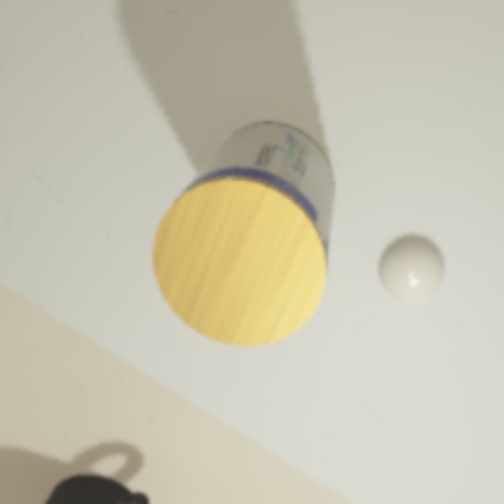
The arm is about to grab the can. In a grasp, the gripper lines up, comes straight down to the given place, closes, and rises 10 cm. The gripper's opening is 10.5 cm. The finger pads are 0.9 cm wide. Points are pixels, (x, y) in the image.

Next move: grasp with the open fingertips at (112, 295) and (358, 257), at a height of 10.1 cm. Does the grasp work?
Yes.
